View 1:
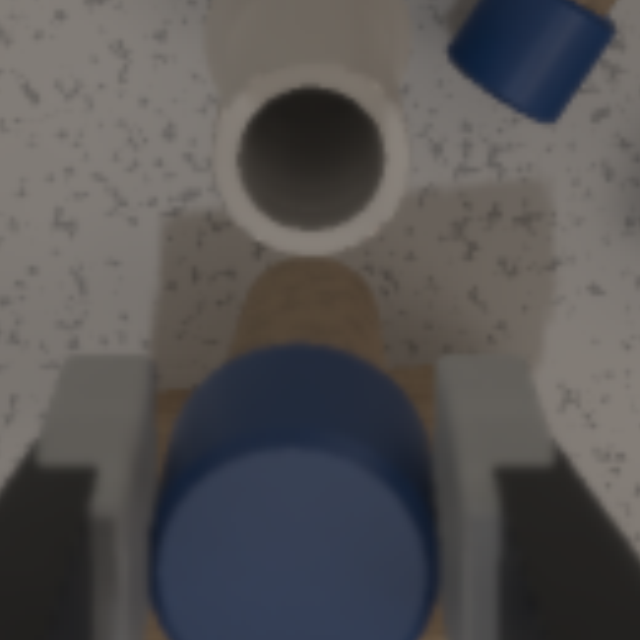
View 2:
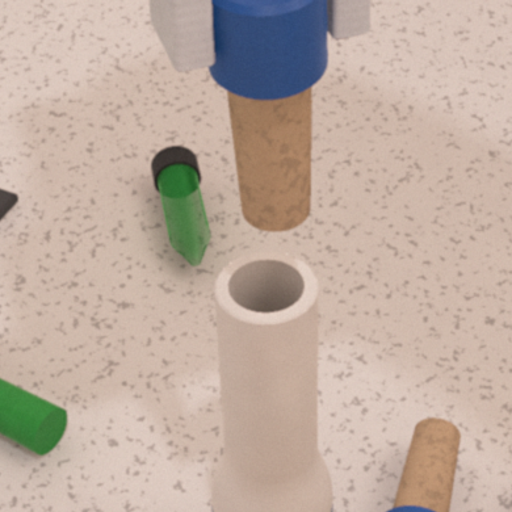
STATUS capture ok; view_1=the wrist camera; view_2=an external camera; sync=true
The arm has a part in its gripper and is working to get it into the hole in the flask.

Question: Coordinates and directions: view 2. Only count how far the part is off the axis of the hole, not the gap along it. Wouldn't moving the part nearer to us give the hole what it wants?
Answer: No
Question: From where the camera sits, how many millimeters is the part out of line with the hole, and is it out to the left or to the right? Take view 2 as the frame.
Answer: 2.1 mm, to the right
